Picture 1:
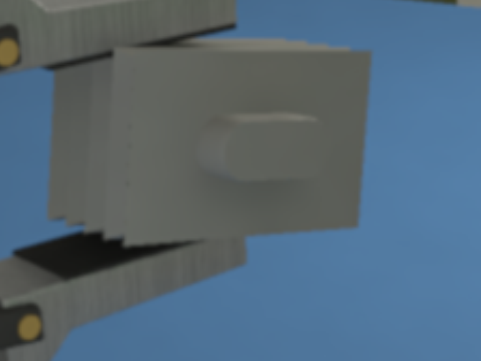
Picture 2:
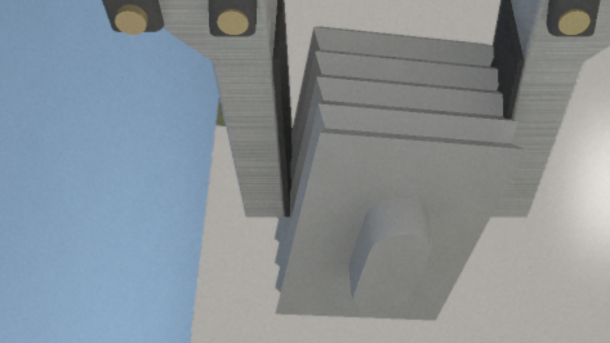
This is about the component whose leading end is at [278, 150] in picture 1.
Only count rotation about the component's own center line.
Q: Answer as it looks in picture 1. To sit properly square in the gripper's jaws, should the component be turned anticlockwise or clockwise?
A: anticlockwise

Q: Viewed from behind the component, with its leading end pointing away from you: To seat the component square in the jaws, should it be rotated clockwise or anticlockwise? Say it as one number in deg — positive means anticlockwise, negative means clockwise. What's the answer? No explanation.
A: -11

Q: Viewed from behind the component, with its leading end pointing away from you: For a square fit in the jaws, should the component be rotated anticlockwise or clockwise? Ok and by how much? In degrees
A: clockwise, 11 degrees

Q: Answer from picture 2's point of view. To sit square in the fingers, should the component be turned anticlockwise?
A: yes
